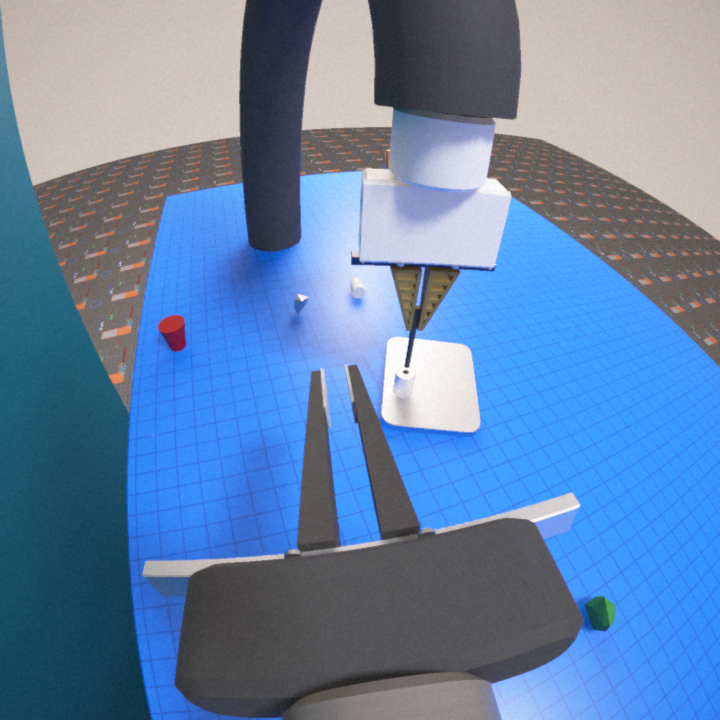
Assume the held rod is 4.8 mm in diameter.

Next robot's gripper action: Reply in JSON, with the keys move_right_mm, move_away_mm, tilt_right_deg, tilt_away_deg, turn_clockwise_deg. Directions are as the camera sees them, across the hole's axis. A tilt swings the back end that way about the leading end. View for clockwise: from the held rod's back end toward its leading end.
{"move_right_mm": 0.0, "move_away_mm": 0.0, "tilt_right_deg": 0, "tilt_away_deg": 0, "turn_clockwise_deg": 0}
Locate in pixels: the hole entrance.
[405, 371]
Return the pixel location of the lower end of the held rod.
[406, 366]
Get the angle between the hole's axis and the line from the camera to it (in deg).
45
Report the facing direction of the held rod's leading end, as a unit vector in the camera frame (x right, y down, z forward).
[-0.04, 0.72, 0.69]
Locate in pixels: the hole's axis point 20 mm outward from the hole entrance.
[409, 353]
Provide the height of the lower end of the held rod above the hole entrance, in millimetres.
6.1
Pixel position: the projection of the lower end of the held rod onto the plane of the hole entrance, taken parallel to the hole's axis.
[405, 371]
